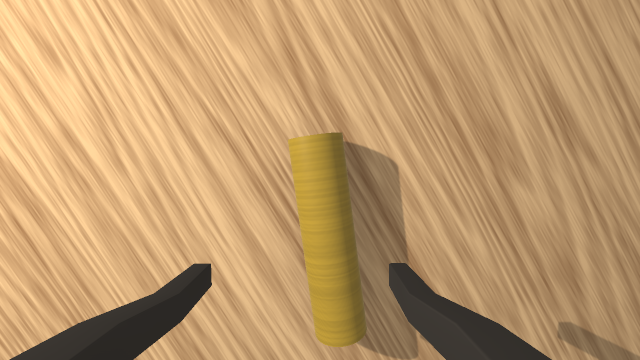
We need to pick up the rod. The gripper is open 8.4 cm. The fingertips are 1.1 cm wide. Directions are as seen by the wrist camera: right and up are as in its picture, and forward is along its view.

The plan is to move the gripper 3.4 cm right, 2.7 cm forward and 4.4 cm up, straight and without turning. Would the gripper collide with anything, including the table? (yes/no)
no

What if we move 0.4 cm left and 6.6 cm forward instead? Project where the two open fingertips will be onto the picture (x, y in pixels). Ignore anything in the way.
(242, 242) and (359, 242)

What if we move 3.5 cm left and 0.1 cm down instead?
(136, 275) and (314, 275)
